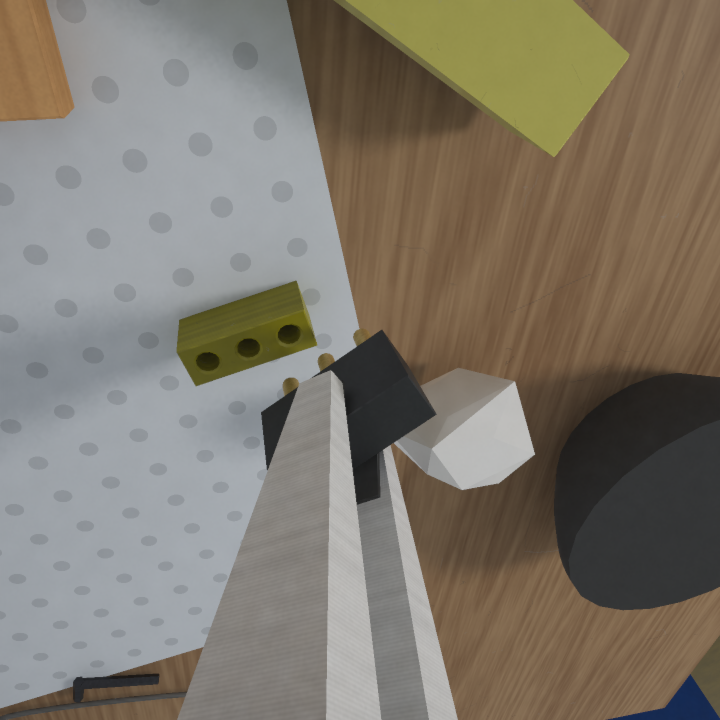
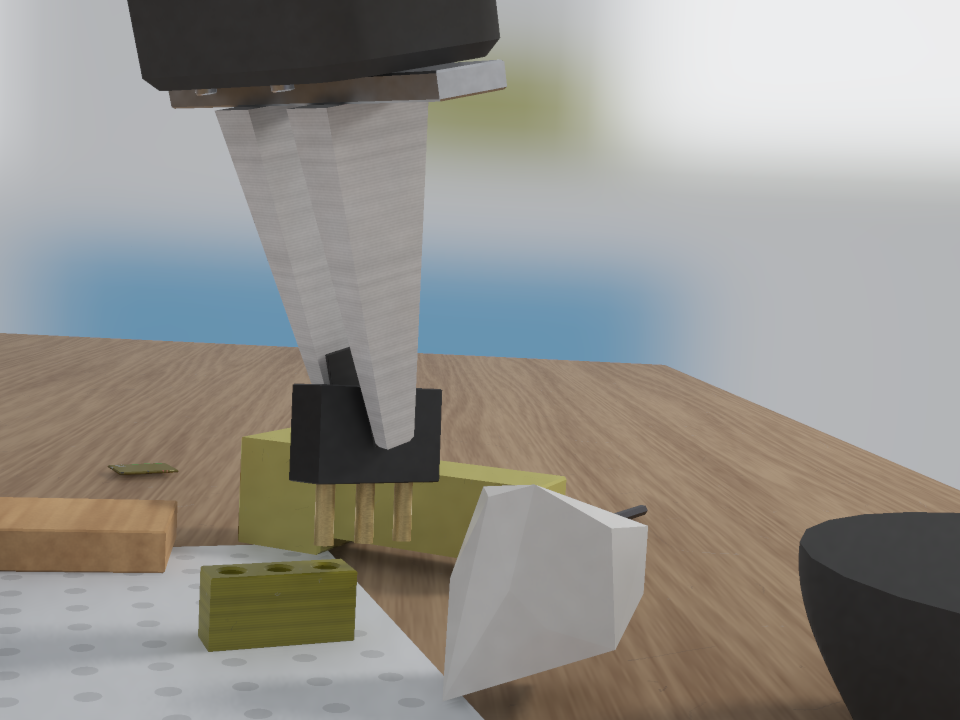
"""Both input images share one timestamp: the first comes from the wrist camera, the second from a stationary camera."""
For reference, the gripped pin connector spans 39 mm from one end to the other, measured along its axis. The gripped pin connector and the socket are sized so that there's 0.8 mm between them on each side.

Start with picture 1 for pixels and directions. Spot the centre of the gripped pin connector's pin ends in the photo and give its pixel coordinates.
[325, 360]

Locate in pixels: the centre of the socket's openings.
[248, 349]

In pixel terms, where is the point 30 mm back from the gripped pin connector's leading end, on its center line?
[345, 419]

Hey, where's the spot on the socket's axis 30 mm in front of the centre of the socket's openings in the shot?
[255, 417]

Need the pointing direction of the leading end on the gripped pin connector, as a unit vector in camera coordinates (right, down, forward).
[-0.20, -0.46, 0.87]

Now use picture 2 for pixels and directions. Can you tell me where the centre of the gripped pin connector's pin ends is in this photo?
[363, 542]

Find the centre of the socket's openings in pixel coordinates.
[279, 568]

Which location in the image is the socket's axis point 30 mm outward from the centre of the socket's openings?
[284, 449]

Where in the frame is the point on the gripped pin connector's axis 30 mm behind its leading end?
[367, 423]

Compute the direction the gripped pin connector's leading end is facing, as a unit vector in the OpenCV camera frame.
[-0.03, 1.00, -0.03]

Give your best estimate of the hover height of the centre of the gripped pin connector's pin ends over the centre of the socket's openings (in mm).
7.2 mm

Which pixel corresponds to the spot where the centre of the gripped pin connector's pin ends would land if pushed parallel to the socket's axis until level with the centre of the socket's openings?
[362, 570]

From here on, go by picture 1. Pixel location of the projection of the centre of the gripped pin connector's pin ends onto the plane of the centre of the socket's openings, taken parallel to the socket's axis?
[321, 346]

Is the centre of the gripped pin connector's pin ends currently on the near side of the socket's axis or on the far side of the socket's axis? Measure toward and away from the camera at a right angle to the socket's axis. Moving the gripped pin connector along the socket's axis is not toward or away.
Far side

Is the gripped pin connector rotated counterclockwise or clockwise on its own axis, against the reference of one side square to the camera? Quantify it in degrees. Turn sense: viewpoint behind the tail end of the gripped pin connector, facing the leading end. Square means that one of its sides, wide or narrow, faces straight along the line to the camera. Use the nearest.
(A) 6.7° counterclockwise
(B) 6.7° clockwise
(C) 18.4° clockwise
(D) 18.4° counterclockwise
D

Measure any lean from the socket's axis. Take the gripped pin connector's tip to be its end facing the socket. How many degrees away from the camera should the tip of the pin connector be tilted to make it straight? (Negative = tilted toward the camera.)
-6.9°

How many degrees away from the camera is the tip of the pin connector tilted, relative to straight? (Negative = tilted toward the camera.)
6.9°

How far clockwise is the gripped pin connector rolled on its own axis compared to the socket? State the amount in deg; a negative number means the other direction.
-16.9

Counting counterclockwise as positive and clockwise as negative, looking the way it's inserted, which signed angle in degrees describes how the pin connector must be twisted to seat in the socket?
-16.9°

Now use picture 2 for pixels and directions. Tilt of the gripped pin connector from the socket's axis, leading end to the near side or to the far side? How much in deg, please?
Near side, 6.9°

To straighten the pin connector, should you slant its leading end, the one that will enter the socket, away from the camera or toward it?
away
